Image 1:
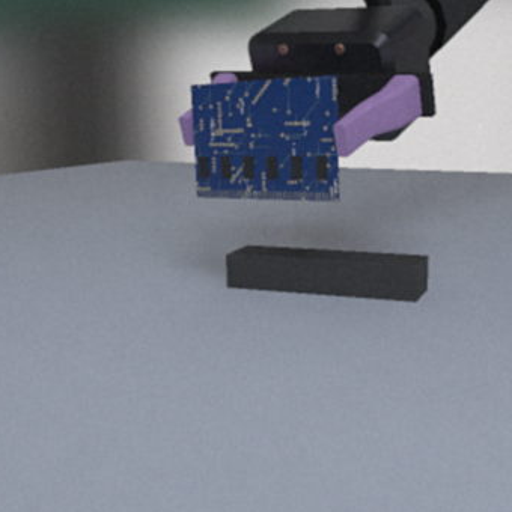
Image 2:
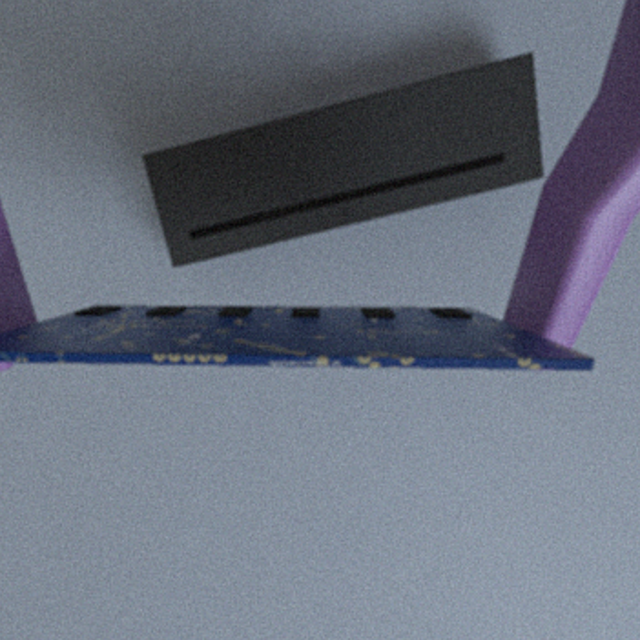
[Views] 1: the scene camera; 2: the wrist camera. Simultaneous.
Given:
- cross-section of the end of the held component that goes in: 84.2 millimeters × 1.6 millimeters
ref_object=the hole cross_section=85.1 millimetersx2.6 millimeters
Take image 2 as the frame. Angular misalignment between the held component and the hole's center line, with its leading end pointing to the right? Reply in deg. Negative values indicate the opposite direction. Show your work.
Leading end at (279, 309)
50 mm back along its center line: (260, 350)
If it were straight, that would be at (273, 348)
The difference has a component of 13.0 px to the left
At about 7.13 px/mm, that's 13.0 / 7.13 = 1.8 mm
Its tail end leans asin(1.8 / 50) = 2° that way, so its leading end points to the right
Final answer: +2

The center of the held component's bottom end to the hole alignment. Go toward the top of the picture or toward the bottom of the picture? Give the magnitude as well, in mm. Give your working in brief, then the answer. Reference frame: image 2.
Leading end at (279, 309), hole at (342, 196)
Gap along the axis ≈ 31.5 mm
Pushed straight in, it lands at (281, 297)
Its miss has a component of 100.4 px toward the bottom of the picture
Scale that way ≈ 3.8 px/mm
Offset = 100.4 / 3.8 = 26.4 mm
Final answer: 26.4 mm up

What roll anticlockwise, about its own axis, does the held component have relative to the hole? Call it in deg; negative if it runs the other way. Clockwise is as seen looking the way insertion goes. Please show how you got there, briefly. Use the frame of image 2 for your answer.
Across its leading end, its midline runs from (106, 308) to (459, 310)
Matched to the hole, that would run from (114, 347) to (459, 268)
So it's rolled about 13° clockwise
Final answer: -13

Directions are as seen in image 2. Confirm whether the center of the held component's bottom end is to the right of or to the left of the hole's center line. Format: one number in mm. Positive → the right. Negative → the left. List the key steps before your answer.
Leading end at (279, 309), hole at (342, 196)
Gap along the axis ≈ 31.5 mm
Pushed straight in, it lands at (281, 297)
Its miss has a component of 58.8 px to the left
Scale that way ≈ 3.65 px/mm
Offset = 58.8 / 3.65 = 16.1 mm
Final answer: -16.1
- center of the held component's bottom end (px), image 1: (264, 199)
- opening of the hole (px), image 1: (319, 256)
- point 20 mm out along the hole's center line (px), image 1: (319, 218)
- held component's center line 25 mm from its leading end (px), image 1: (262, 147)
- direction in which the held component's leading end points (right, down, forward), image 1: [0.04, 0.97, 0.22]
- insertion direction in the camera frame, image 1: [0.01, 0.97, 0.23]
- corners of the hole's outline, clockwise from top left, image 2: (191, 229), (499, 152), (500, 162), (194, 238)
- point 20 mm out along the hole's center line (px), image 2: (350, 189)
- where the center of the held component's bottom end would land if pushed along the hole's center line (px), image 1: (265, 261)
